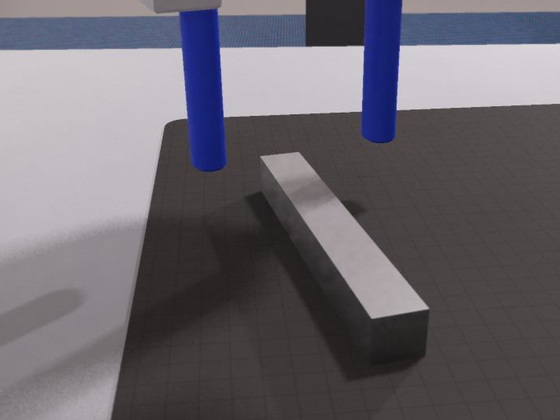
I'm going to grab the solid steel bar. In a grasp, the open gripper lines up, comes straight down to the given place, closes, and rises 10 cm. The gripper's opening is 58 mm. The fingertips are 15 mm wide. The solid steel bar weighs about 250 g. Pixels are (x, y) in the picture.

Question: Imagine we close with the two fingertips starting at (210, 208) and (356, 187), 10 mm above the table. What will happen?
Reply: It's held firmly, and lifts cleanly.
